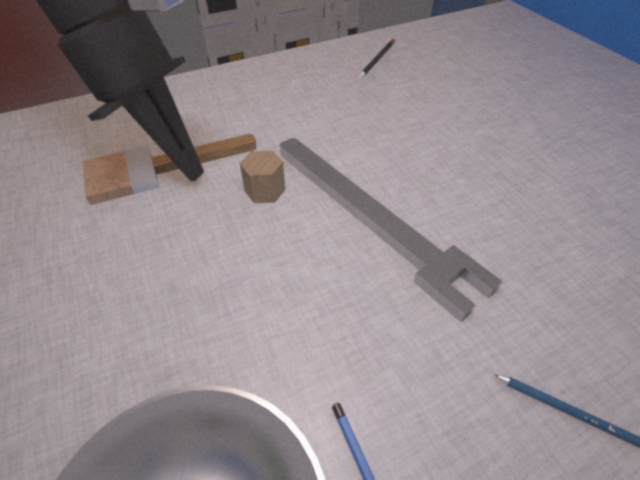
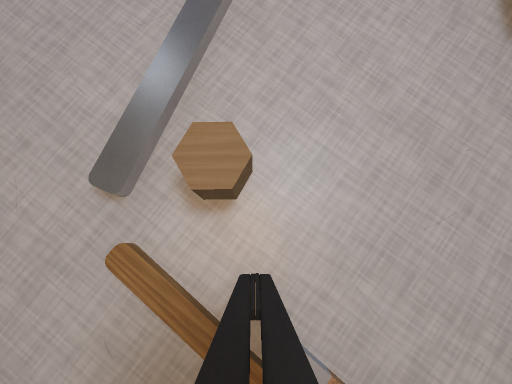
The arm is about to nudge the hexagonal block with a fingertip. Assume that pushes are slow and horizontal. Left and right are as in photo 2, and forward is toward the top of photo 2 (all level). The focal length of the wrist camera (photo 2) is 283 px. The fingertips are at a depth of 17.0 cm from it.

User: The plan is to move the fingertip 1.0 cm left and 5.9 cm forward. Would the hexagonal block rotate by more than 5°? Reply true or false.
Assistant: true

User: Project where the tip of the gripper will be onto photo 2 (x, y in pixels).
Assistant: (238, 182)

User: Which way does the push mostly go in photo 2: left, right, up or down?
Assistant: up

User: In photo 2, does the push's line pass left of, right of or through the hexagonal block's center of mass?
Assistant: Right of it

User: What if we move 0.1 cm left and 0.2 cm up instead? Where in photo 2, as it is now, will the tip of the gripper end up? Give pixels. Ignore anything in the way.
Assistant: (253, 278)
